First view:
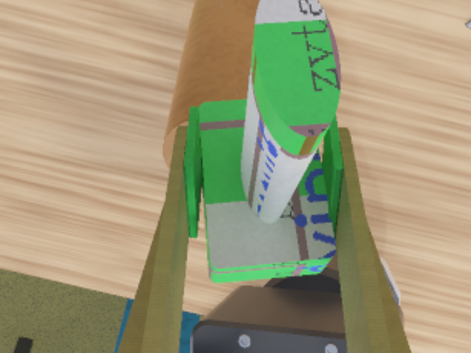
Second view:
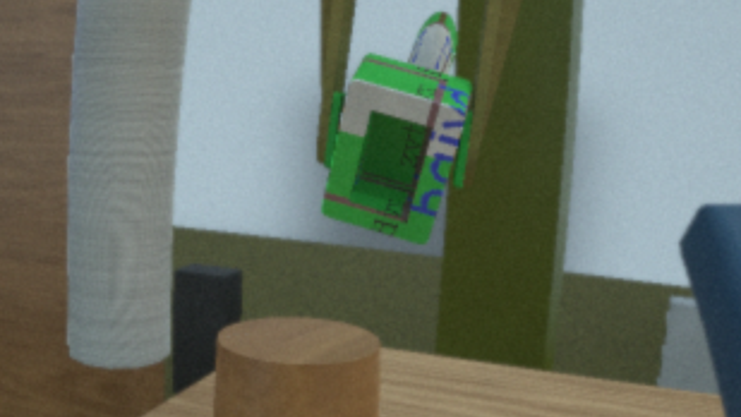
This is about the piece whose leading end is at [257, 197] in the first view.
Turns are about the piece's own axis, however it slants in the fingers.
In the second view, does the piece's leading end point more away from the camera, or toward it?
Toward

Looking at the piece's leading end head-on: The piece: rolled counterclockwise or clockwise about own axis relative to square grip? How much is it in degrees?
7° clockwise

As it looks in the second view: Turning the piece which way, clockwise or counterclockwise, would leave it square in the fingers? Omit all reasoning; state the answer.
Counterclockwise

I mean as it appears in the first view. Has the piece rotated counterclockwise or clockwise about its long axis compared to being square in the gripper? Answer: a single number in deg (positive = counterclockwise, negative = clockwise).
+7

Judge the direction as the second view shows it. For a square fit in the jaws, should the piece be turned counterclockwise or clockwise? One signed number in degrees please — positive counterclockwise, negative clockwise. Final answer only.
+7
